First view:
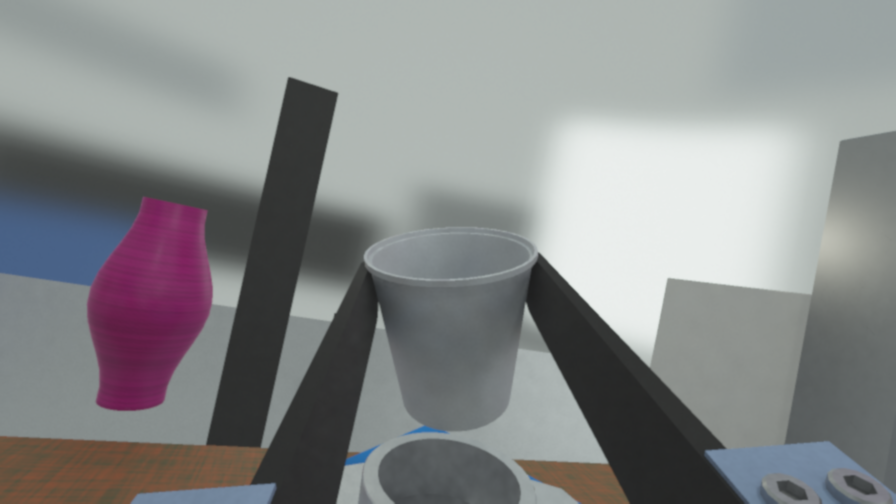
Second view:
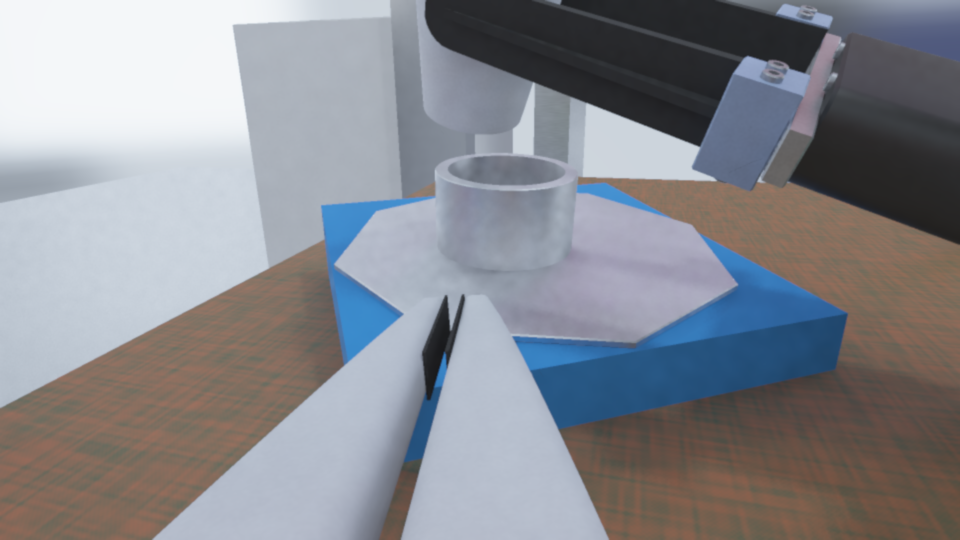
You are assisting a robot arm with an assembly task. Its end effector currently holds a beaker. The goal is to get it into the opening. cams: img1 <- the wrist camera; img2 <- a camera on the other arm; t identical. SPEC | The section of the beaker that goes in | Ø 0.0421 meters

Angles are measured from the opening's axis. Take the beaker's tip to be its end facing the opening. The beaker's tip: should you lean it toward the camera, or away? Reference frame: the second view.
toward
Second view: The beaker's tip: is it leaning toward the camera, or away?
away
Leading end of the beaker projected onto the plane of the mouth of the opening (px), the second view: (472, 163)
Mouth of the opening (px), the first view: (449, 475)
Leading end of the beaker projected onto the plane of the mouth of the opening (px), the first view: (448, 449)
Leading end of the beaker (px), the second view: (472, 110)
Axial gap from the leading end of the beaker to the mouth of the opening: 23.0 mm
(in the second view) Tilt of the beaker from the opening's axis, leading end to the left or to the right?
Left
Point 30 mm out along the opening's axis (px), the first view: (461, 393)
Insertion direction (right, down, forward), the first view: [-0.14, 0.99, 0.05]
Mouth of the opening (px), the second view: (506, 169)
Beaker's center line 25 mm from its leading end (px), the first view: (454, 336)
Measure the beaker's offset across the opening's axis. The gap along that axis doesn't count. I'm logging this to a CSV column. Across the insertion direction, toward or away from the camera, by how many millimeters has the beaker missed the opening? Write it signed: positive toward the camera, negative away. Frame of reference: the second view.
-9.0
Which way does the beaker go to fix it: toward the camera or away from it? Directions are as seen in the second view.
Toward the camera, 9.0 mm.
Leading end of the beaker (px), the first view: (456, 393)
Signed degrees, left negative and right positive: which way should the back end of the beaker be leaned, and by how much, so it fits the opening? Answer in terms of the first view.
+9°
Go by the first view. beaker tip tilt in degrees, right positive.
9
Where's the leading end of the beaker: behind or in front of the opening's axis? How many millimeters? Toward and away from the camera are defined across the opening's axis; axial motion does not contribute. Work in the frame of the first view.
Behind, 17.4 mm
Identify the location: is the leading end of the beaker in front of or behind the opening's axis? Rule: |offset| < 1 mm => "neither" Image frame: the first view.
Behind
